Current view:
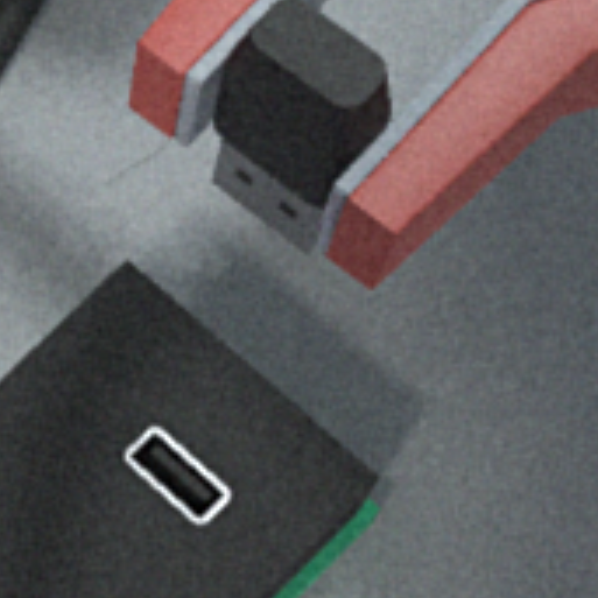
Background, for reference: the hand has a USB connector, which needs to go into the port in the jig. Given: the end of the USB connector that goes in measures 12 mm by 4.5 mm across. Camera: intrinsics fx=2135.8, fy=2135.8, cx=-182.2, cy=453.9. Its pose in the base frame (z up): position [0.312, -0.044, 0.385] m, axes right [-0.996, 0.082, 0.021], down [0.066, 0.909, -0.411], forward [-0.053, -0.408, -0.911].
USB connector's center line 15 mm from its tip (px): [294, 130]
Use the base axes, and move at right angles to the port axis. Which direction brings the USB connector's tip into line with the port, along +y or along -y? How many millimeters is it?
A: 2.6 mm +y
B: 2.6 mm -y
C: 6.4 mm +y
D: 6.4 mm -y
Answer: A
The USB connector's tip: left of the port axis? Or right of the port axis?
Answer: Right
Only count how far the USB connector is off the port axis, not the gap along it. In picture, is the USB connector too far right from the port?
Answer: Yes
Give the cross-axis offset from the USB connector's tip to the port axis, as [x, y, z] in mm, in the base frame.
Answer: [3.1, 2.6, -0.5]
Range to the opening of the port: 27.9 cm
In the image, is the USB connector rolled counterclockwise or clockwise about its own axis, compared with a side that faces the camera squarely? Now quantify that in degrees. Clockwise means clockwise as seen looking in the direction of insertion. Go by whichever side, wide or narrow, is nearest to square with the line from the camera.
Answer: 24 degrees clockwise
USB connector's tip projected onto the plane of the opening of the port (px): [198, 453]
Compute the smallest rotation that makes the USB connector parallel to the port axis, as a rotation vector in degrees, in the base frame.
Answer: [0, 0, 0]
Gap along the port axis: 73.4 mm
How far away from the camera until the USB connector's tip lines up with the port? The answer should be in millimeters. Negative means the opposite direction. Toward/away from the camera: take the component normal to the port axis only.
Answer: -3.6
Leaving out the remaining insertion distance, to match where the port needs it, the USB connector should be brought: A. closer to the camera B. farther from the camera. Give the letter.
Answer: A
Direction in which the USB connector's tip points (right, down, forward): [0.07, 0.33, 0.94]
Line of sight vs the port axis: 19 degrees
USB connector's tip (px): [273, 203]
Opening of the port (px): [177, 475]
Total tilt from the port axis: 0 degrees
